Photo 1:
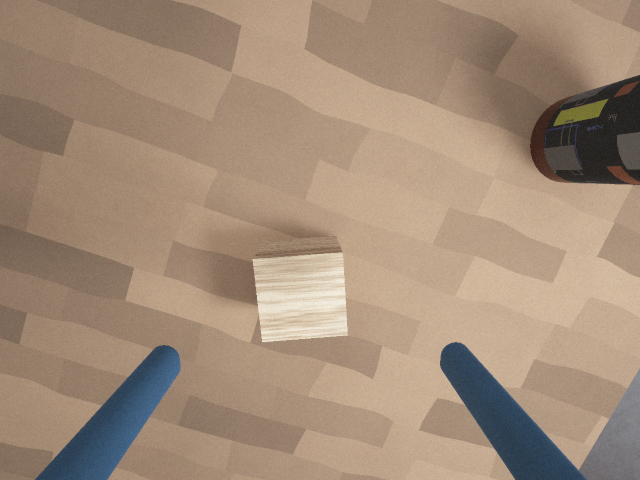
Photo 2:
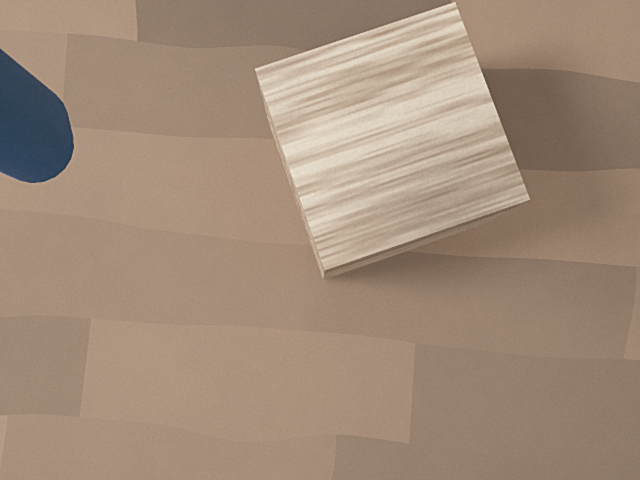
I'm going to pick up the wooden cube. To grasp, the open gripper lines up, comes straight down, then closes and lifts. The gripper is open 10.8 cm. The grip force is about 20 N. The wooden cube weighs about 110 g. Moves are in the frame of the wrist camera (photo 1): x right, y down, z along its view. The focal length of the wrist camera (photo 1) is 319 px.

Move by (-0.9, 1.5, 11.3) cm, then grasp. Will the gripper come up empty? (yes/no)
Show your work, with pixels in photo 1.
Open fingertips: (233, 324) and (372, 323)
Their height above the table: 2.2 cm
Way in: clear.
The fingers overlap it by 3.5 cm from their tips.
They meet a corner or a slope.
That's too steep for friction to hold.
Answer: yes
